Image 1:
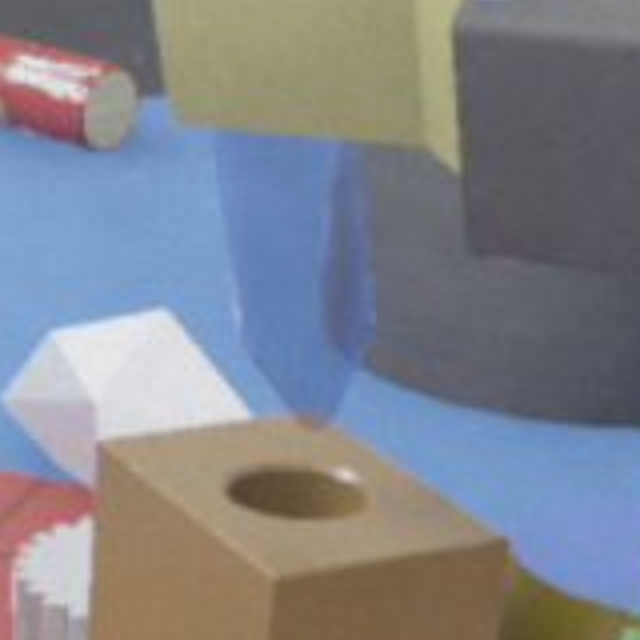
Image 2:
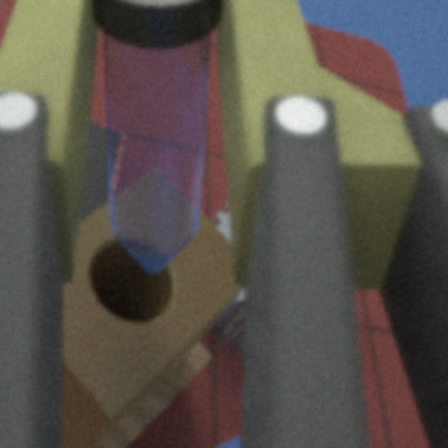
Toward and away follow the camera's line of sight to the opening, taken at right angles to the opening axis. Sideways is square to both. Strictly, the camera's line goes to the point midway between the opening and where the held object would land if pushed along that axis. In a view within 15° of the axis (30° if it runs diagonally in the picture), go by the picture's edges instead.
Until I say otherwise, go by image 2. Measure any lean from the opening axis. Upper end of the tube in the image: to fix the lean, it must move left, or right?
right
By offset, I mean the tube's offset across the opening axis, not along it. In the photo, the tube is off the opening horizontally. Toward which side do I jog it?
The left side
